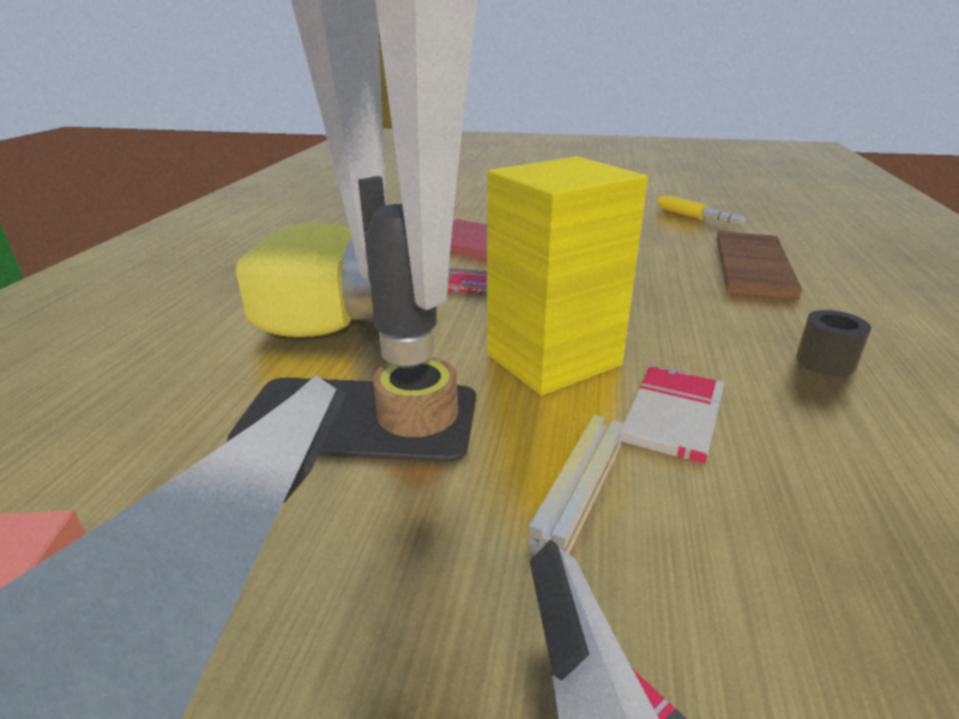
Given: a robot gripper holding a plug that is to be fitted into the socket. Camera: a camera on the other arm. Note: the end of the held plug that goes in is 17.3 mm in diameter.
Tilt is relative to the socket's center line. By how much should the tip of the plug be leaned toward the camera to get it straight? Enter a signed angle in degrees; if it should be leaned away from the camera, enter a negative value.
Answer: 2°
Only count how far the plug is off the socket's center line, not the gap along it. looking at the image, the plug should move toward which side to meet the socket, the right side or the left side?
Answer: the right side
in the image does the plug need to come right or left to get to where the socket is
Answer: right
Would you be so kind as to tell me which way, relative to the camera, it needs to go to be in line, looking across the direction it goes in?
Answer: Away from the camera
